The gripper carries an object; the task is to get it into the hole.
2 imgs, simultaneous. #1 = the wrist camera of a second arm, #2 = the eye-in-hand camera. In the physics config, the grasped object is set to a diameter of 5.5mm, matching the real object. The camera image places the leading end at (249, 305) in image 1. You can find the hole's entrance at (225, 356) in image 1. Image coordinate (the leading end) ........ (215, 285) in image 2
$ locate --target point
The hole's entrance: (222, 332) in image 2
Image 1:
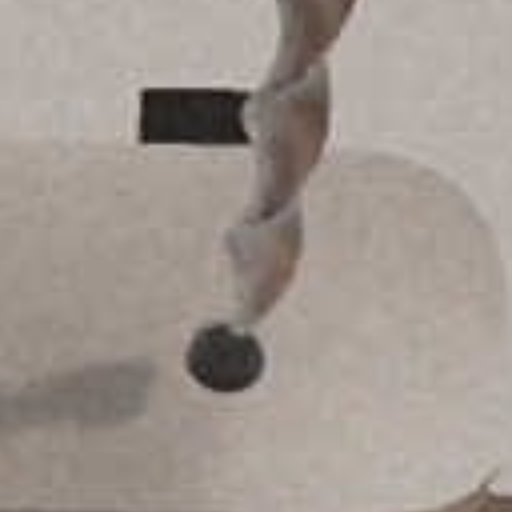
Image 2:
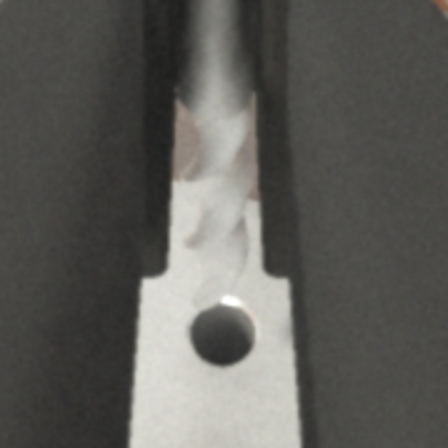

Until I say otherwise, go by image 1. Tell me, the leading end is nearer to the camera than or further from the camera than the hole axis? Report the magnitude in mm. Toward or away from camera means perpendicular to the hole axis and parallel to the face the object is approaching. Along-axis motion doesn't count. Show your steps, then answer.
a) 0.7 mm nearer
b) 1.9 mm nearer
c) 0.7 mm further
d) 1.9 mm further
Image 1: leading end at (249, 305), hole at (225, 356)
Image 2: leading end at (215, 285), hole at (222, 332)
Let g be the gap along the axis, d the offset away from image 1's camera, and s the offset to the right in image 1
s ≈ 1.1 mm
In image 1 it looks 3.8 mm out along the axis: 0.5 g + 0.87 d - 0.01 s = 3.8
In image 2 it looks 3.9 mm out along the axis: 0.32 g - 0.86 d + 0.4 s = 3.9
Solving: g = 8.9 mm, d = -0.7 mm
Final answer: a

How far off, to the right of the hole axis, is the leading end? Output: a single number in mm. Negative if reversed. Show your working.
Leading end at (249, 305), hole at (225, 356)
Gap along the axis ≈ 8.9 mm
Pushed straight in, it lands at (238, 367)
Its miss has a component of 14.6 px to the right
Scale that way ≈ 13.38 px/mm
Offset = 14.6 / 13.38 = 1.1 mm
Final answer: 1.1
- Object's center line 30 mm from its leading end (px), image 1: (301, 28)
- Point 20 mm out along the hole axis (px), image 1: (251, 205)
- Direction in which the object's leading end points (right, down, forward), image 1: [-0.09, 0.60, 0.79]
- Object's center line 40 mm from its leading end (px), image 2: (215, 77)
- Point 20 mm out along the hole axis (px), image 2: (223, 250)
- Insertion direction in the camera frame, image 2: [0.00, 0.53, 0.85]
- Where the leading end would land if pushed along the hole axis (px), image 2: (215, 320)

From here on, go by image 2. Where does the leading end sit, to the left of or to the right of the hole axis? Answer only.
Left

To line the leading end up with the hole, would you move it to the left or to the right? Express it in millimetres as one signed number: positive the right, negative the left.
0.7
